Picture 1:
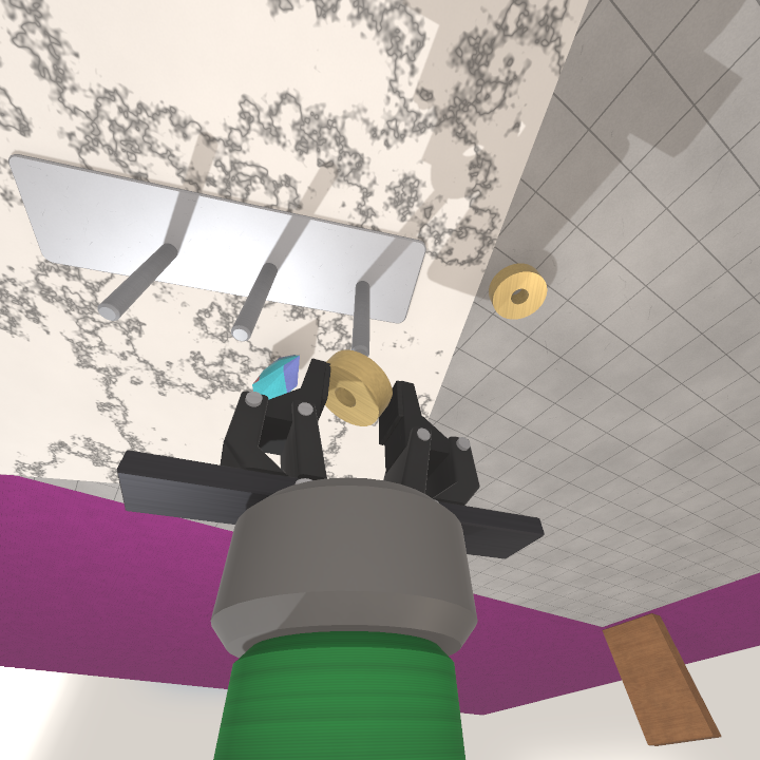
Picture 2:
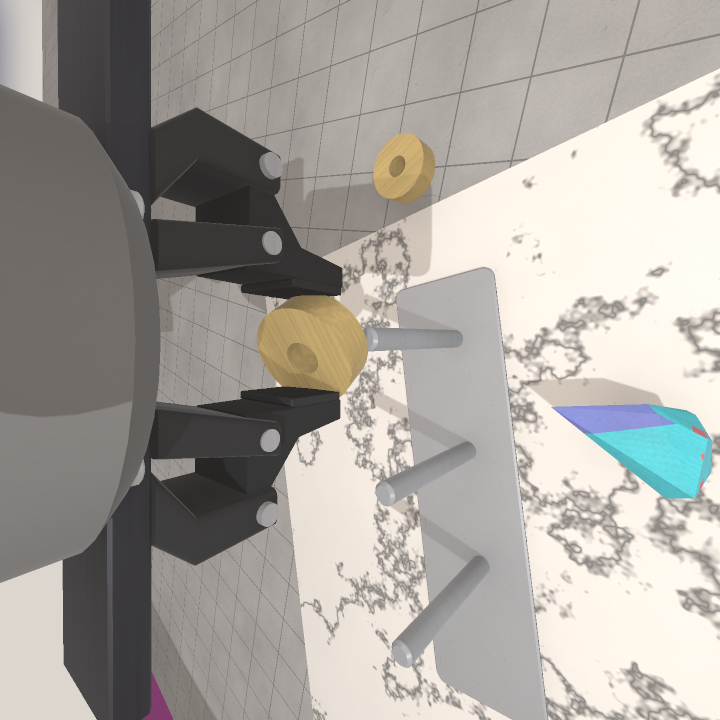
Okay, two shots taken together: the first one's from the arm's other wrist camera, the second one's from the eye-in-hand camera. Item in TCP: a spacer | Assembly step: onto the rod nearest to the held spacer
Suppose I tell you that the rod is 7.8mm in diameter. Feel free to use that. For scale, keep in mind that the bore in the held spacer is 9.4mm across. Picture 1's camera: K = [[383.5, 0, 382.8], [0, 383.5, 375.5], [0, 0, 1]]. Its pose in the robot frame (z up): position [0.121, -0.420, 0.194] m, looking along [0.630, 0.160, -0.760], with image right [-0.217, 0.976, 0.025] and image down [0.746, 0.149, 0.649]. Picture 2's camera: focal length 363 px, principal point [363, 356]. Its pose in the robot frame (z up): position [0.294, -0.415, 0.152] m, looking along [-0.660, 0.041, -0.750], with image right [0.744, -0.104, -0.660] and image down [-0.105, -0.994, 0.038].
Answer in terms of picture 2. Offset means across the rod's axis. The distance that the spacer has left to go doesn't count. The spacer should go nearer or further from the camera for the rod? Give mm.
Nearer, 1 mm.
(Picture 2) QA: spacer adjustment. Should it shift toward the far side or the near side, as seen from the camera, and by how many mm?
Near side, 1 mm
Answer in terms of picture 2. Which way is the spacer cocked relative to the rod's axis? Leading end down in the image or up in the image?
up
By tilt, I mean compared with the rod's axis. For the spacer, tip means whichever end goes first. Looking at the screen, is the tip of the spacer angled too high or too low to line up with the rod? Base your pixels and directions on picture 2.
Too high
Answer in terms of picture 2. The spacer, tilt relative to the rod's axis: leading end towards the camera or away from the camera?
away
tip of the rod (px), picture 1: [360, 354]
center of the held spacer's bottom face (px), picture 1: [360, 380]
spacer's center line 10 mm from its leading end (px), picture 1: [346, 396]
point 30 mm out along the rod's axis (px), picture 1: [358, 404]
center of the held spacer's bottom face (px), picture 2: [322, 339]
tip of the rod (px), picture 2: [366, 339]
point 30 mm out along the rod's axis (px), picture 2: [290, 339]
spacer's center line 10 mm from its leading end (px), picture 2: [303, 357]
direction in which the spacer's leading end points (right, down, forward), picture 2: [0.40, -0.51, 0.76]
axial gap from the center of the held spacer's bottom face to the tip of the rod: 18 mm
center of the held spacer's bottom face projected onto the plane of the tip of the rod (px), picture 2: [363, 339]
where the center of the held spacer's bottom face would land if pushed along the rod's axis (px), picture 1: [361, 352]
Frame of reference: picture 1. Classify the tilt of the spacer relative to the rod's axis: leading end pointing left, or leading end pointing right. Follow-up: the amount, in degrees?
31° right
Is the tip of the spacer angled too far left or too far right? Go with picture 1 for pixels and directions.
Too far right
